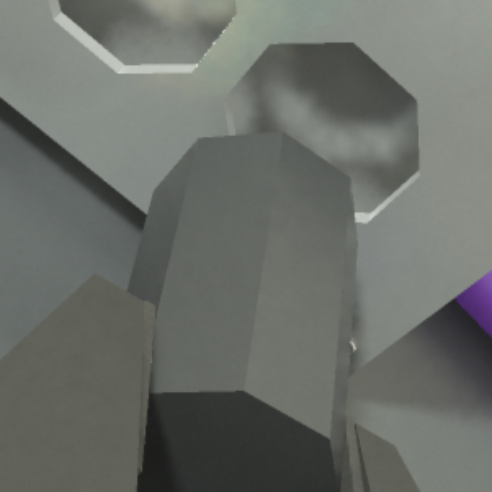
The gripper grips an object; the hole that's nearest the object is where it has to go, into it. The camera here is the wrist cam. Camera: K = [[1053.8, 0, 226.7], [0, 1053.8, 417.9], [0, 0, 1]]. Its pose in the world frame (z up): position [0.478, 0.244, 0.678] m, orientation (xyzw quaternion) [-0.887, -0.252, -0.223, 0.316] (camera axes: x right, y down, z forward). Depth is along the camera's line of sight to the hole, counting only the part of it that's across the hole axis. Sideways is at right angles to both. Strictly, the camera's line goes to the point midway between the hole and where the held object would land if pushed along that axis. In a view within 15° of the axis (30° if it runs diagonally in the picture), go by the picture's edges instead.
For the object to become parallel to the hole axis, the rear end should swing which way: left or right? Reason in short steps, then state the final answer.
Tip at (256, 217)
30 mm back along its center line: (232, 362)
If it were straight, that would be at (191, 341)
The difference has a component of 46.8 px right
At about 7.56 px/mm, that's 46.8 / 7.56 = 6.2 mm
Its rear end leans asin(6.2 / 30) = 12° that way, so its tip points left
Answer: left
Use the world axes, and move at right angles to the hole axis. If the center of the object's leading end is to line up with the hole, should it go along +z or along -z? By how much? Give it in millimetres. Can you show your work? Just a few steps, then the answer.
Move right ≈ 3.2 mm, along [0.97, 0.00, 0.25]
Move farther from the camera ≈ -9.5 mm, along [0.25, 0.00, -0.97]
z: 3.2 × 0.25 + -9.5 × -0.97 = 10.0 mm
Answer: 10.0 mm +z
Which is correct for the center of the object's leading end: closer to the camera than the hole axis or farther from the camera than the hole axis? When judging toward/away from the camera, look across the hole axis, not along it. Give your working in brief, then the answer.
Tip at (256, 217), hole at (321, 137)
Gap along the axis ≈ 12.4 mm
Pushed straight in, it lands at (279, 174)
Its miss has a component of 52.3 px farther from the camera
Scale that way ≈ 5.53 px/mm
Offset = 52.3 / 5.53 = 9.5 mm
Answer: farther
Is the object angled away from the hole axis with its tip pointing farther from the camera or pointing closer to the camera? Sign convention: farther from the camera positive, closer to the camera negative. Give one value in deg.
-1
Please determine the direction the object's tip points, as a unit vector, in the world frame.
[-0.21, 0.98, -0.03]
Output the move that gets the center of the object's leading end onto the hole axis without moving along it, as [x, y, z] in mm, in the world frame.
[0.7, 0.0, 10.0]
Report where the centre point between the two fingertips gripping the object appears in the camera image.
(227, 390)
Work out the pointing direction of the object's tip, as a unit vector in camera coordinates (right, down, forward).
[0.12, -0.77, 0.63]
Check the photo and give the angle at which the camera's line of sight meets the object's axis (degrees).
40
